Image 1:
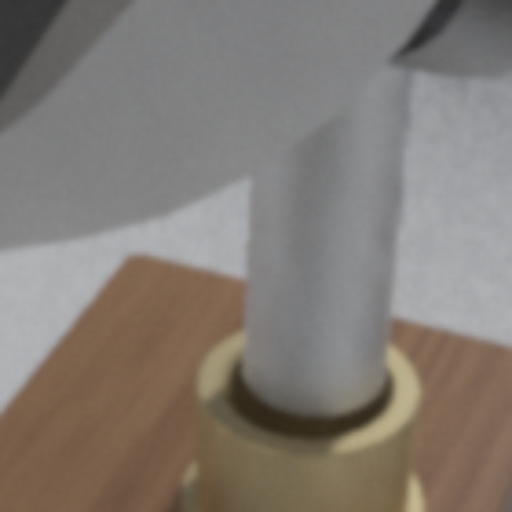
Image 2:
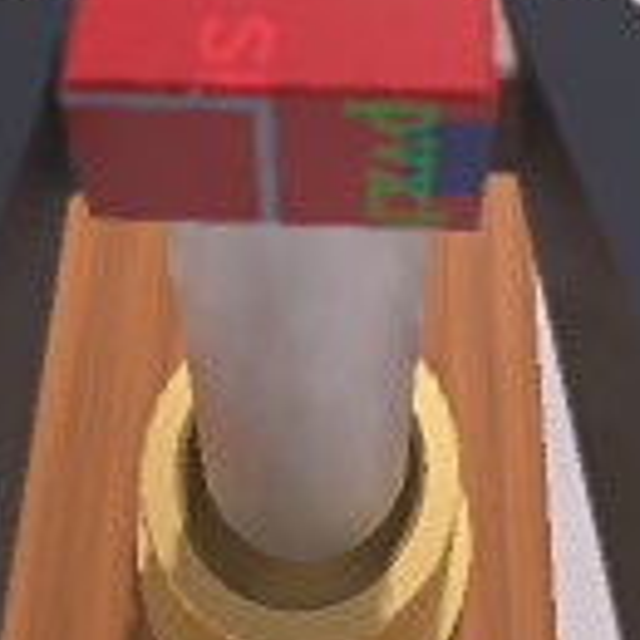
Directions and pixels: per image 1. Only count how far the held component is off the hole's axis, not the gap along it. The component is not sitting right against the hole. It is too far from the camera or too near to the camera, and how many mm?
Too far from the camera, by 1.0 mm.

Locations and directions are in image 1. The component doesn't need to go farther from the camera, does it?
No, it doesn't.

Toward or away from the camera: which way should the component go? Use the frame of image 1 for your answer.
Toward the camera

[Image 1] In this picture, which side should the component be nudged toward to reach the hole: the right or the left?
It should be nudged toward the left.

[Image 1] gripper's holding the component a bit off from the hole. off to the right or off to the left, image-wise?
to the right

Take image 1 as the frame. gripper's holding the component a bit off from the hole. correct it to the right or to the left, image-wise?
to the left
